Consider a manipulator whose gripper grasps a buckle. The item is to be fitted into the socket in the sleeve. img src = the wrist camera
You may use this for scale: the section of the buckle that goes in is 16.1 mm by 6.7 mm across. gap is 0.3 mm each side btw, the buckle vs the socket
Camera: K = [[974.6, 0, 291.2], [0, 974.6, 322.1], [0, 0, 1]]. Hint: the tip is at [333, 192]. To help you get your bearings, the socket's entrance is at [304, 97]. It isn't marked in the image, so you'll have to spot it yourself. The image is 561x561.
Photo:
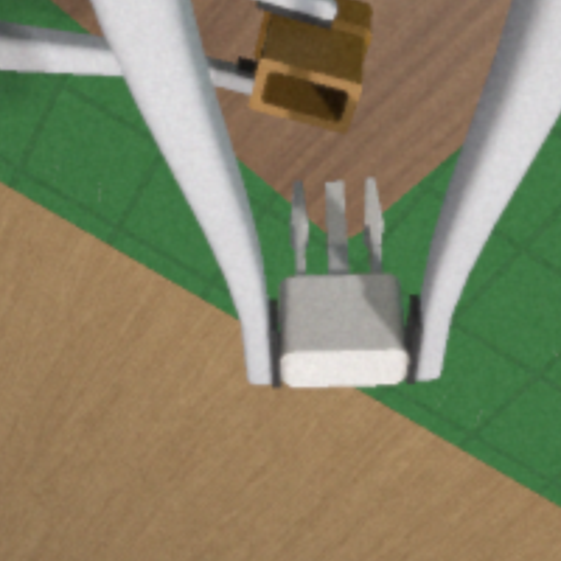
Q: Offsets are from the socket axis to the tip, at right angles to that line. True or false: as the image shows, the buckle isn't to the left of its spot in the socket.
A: True
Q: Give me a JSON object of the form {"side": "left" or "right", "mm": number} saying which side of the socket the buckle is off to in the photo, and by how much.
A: {"side": "right", "mm": 7.5}
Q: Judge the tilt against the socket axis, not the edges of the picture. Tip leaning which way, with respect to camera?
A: Toward the camera.
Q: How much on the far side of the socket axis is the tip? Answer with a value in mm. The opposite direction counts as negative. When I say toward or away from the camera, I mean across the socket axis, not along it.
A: 5.2
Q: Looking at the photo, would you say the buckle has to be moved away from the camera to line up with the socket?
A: No
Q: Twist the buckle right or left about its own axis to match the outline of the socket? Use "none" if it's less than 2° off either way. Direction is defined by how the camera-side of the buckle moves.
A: right
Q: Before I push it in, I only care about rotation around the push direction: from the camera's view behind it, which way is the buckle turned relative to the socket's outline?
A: Counterclockwise
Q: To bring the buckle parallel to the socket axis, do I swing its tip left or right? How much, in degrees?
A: right, 6°
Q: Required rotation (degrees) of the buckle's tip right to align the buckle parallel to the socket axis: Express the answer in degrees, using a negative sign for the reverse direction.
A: 6
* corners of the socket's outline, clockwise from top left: [268, 69], [350, 91], [340, 123], [259, 102]
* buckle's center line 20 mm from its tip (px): [338, 280]
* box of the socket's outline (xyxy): [259, 69, 350, 123]
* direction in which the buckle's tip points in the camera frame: [-0.02, -0.82, 0.57]
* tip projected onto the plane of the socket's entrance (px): [339, 124]
